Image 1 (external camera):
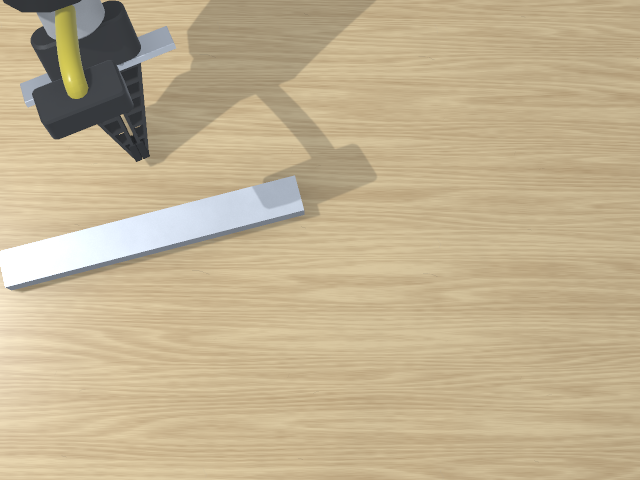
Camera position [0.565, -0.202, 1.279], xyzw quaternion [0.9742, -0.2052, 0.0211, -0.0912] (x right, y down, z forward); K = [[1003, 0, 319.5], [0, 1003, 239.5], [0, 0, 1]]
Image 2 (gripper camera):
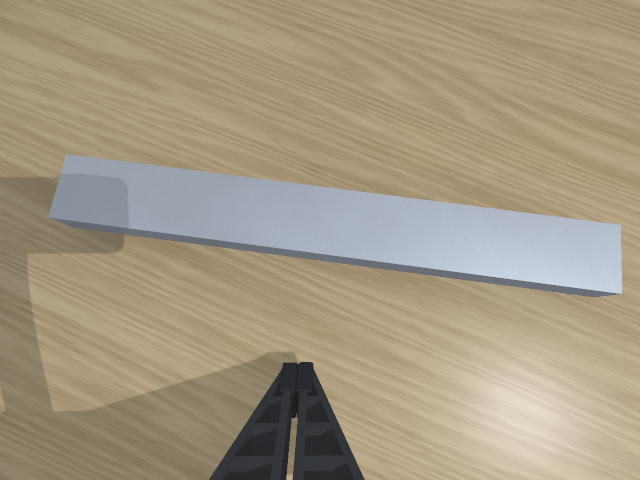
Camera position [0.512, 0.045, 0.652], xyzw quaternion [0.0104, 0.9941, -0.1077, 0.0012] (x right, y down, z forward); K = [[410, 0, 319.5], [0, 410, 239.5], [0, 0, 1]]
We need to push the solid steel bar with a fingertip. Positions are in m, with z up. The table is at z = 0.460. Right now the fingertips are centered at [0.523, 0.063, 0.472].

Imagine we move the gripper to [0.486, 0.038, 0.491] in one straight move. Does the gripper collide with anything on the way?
No.
